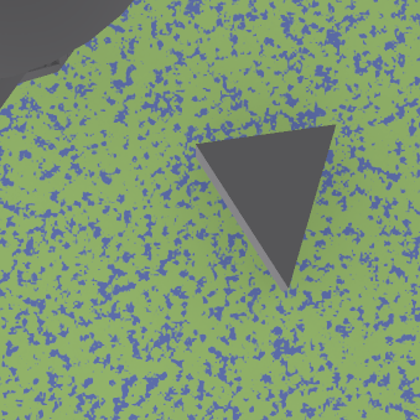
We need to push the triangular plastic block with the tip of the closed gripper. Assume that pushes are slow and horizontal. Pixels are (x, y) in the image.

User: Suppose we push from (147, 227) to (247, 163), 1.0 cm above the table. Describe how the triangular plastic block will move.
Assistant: It slides, and turns clockwise by about 45° (seen from above).

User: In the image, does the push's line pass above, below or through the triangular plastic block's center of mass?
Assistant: Above it

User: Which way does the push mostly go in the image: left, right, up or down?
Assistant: right
